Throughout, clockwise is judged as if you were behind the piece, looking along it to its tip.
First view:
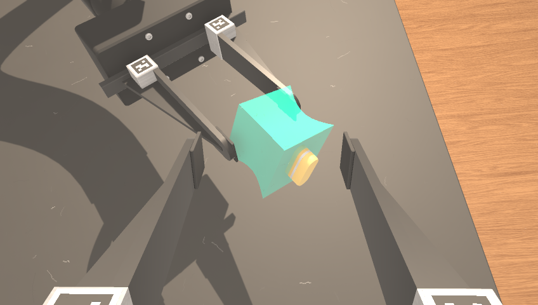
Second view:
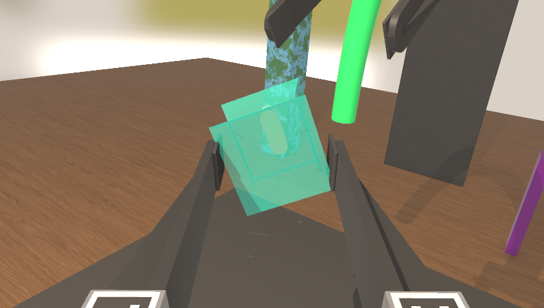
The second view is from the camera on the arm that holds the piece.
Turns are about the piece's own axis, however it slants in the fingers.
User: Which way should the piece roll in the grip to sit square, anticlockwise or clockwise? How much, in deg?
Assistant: Clockwise, 19 degrees

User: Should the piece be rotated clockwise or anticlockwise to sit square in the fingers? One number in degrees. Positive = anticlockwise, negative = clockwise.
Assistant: -19
